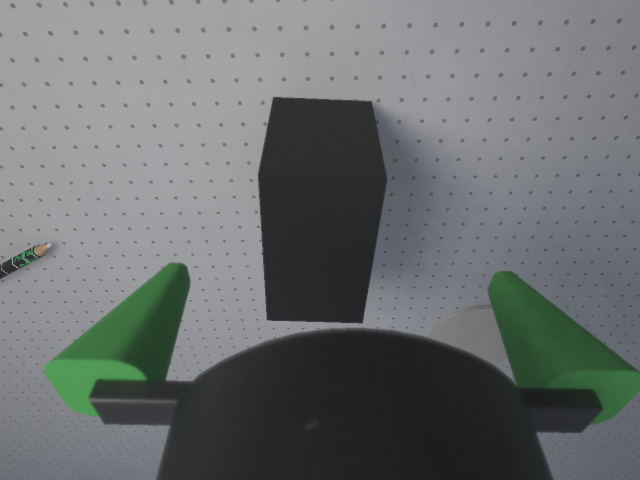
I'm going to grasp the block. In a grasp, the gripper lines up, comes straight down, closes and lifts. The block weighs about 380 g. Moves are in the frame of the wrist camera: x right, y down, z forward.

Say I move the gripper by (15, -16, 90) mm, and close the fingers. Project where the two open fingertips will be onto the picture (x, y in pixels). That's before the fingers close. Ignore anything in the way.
(266, 231) and (453, 236)

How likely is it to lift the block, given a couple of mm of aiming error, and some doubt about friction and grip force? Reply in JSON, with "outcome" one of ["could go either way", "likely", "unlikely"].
{"outcome": "could go either way"}

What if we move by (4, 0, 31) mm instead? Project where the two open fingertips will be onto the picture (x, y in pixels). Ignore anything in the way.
(222, 268) and (471, 274)

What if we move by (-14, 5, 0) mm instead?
(145, 289) and (447, 296)
